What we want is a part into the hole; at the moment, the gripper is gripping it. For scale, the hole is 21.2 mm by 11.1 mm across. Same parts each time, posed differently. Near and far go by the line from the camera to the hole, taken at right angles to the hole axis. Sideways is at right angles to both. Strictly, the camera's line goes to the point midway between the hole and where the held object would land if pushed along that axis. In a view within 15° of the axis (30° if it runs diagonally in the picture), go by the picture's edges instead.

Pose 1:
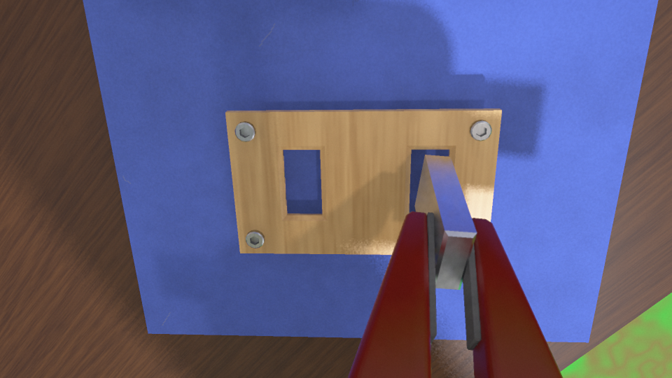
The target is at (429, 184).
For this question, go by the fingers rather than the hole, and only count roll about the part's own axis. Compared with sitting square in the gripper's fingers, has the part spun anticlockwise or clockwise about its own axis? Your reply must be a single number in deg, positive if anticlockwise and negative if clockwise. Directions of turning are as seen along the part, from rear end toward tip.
0
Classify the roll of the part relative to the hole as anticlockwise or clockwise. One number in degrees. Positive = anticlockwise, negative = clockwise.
-6
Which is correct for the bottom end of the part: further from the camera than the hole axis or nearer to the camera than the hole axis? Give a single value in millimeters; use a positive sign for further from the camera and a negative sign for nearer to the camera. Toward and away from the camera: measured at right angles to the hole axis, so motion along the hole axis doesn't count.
-2.8
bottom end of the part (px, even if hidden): (431, 180)
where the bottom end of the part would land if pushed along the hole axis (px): (429, 175)

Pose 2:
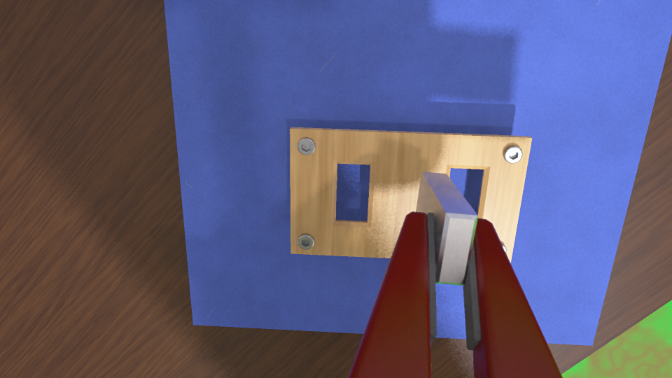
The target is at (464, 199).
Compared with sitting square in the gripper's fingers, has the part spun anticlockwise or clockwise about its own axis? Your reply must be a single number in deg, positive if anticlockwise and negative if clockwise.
0
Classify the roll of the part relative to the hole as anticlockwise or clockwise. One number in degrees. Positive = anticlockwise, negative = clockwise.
-3
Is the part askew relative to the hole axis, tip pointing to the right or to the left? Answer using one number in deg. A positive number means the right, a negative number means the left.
-4
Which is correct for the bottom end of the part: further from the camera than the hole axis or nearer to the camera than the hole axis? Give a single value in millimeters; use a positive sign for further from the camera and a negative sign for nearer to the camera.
-14.5
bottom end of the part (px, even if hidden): (429, 200)
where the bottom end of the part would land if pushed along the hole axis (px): (420, 174)
